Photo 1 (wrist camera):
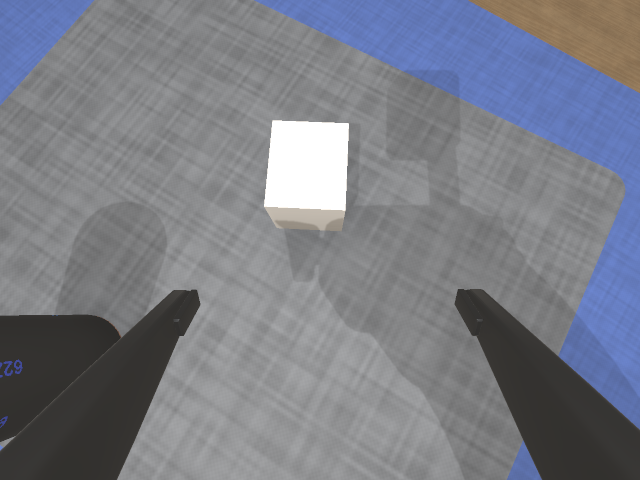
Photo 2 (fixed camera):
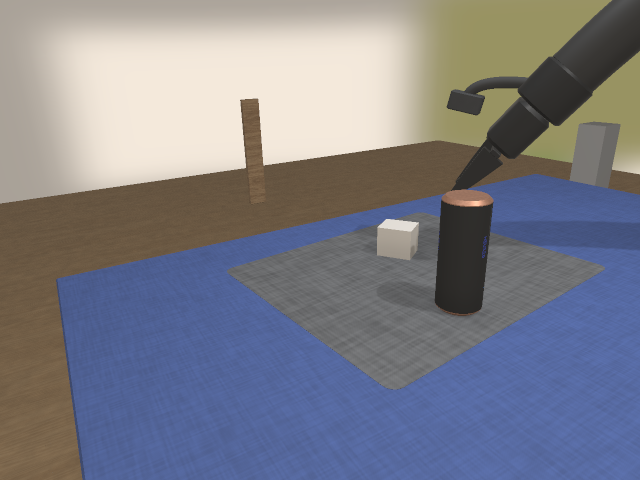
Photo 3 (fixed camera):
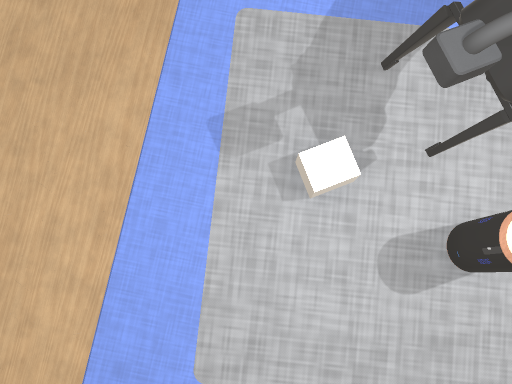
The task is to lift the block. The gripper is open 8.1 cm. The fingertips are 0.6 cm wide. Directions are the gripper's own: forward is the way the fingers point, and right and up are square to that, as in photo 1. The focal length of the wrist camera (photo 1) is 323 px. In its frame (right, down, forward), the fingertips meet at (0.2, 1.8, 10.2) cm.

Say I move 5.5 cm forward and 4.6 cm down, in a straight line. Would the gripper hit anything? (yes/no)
no

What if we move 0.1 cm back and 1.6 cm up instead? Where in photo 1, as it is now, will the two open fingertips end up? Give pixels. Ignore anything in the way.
(187, 254) and (467, 253)

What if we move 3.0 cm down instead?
(215, 364) and (440, 364)

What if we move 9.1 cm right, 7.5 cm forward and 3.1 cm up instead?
(431, 146) and (604, 144)

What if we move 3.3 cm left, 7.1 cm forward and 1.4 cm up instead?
(177, 185) and (340, 184)

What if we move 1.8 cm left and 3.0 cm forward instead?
(180, 251) and (382, 250)

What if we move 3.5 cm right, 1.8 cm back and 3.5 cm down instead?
(309, 421) and (569, 422)

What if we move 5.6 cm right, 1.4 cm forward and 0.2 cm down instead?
(370, 276) and (600, 275)

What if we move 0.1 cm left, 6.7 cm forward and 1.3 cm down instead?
(247, 238) and (402, 237)
